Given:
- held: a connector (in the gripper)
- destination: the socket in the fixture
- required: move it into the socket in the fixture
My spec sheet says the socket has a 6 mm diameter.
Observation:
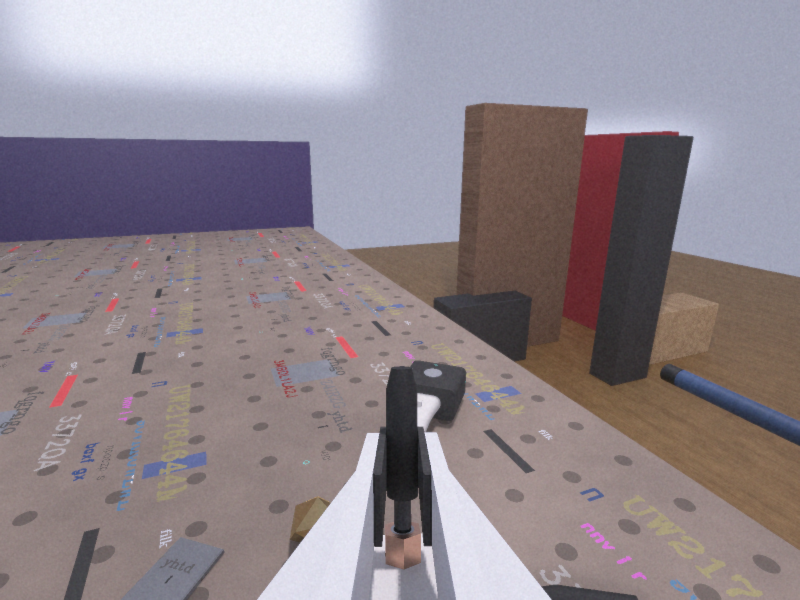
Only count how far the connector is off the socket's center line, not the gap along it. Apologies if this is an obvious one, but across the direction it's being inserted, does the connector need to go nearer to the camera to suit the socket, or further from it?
further
